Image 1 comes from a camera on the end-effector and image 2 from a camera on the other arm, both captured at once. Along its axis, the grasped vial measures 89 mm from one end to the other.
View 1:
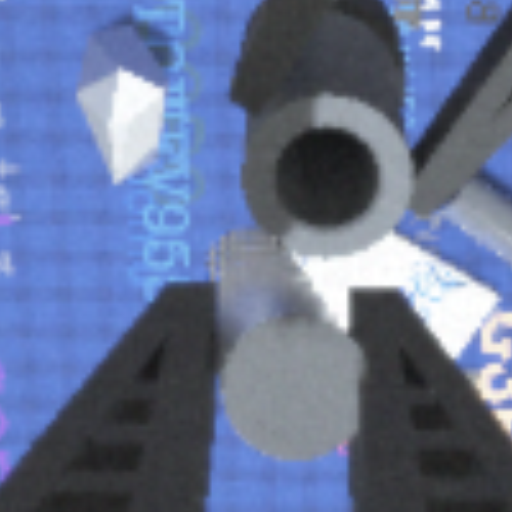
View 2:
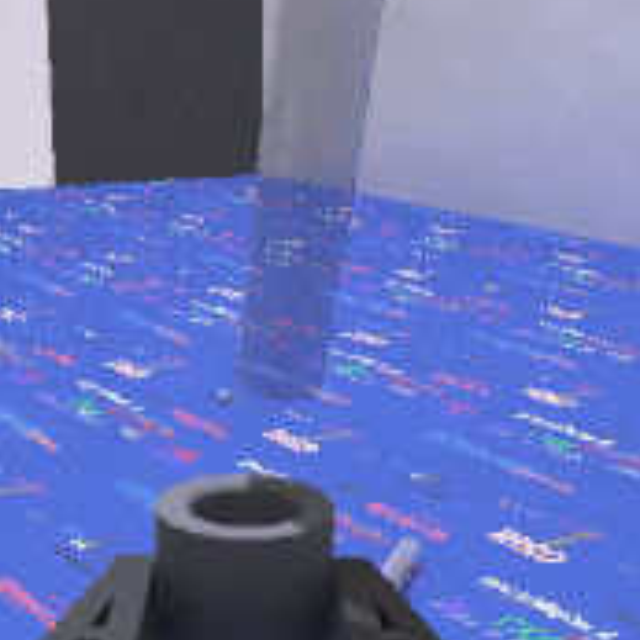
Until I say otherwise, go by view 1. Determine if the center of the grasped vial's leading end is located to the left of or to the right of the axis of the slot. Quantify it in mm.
Left, 8.7 mm
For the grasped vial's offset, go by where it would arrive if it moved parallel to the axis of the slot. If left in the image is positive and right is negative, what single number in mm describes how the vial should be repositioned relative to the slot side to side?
-8.7 mm
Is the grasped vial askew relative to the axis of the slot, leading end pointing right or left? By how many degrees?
Left, 3°
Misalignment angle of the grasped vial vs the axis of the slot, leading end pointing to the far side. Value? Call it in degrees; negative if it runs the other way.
16
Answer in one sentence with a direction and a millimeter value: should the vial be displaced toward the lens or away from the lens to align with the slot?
It should be displaced 7.4 mm toward the lens.
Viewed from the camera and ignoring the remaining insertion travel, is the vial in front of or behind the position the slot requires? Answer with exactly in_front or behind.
behind
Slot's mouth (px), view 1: (326, 179)
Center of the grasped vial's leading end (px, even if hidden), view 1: (249, 271)
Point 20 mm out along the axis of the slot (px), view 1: (329, 237)
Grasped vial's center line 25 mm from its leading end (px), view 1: (258, 293)
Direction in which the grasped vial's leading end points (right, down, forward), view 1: [-0.09, -0.16, 0.98]
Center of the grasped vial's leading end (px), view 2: (278, 380)
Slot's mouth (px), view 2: (245, 504)
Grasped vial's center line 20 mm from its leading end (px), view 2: (300, 216)
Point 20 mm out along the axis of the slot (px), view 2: (248, 325)
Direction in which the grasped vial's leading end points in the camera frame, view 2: [-0.12, 0.76, 0.64]
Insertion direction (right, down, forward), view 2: [-0.03, 0.91, 0.42]
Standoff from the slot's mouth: 11.0 mm
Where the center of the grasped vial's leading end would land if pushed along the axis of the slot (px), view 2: (276, 472)
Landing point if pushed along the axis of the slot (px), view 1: (251, 238)
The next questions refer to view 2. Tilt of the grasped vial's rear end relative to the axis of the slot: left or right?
Right
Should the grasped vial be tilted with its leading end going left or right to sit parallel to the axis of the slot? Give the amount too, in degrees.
Right, 5°
